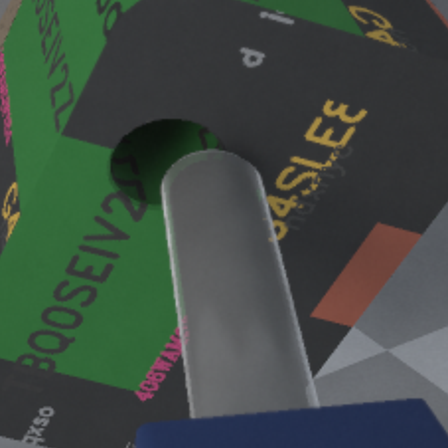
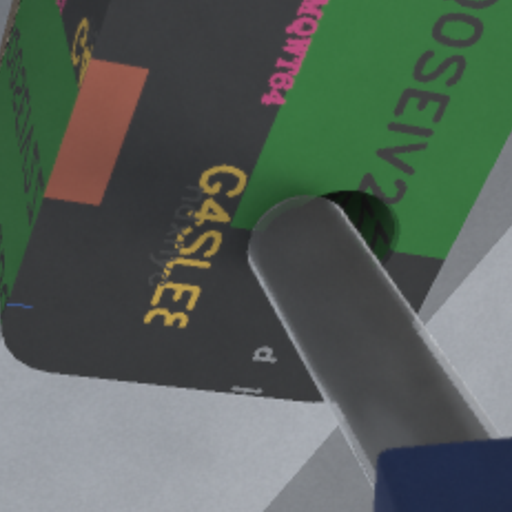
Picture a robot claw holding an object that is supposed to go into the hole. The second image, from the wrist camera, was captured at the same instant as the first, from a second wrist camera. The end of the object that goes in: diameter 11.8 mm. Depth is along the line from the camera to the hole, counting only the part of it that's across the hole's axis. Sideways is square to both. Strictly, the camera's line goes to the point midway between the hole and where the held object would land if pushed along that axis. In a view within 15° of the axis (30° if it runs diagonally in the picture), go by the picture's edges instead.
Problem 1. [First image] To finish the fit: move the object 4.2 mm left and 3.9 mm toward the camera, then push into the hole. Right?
No. Swing the object's back end 6° right, pivoting on its tip. Then make that move, and guide it straight in.
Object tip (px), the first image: (210, 183)
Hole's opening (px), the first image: (166, 165)
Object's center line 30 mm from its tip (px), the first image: (252, 403)
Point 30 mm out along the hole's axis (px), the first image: (231, 375)
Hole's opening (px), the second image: (338, 241)
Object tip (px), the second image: (295, 235)
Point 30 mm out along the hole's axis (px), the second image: (450, 470)
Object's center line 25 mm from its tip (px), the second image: (404, 409)
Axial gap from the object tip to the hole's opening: 0.7 mm
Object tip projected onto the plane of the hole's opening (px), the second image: (293, 231)
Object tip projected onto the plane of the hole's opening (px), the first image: (208, 179)

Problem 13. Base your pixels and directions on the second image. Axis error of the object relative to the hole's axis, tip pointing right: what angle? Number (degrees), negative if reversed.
-6

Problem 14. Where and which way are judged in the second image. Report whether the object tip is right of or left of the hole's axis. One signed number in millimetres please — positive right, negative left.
-4.1

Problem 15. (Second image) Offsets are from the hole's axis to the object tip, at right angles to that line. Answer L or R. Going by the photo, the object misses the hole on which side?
L
